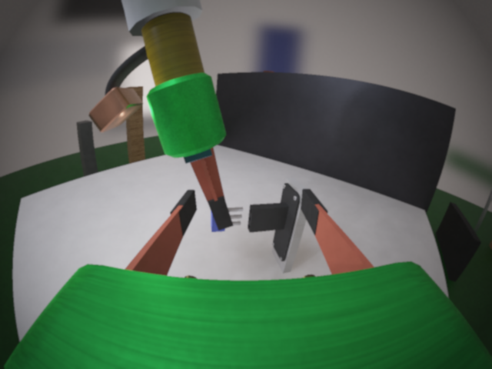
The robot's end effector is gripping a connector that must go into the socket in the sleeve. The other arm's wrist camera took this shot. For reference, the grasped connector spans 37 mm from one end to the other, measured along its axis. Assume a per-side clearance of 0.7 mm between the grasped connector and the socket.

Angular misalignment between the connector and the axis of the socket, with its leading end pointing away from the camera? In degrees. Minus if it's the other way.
0.0

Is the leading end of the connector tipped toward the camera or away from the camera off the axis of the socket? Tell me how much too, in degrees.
0.0°

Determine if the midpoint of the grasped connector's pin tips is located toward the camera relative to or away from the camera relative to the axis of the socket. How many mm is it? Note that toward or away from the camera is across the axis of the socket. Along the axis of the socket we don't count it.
Can't tell exactly from this view: somewhere between 8.0 mm toward and 12.0 mm away. A closer look or another angle would help.
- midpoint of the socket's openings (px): [249, 218]
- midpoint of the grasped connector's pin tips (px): [241, 216]
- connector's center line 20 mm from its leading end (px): [225, 217]
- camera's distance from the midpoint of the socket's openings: 25.2 cm
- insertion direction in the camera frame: [0.97, -0.02, 0.25]
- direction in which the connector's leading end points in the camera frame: [0.97, -0.02, 0.25]
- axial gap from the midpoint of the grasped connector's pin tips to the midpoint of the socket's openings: 10.6 mm
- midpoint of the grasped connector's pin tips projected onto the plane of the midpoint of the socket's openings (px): [250, 215]
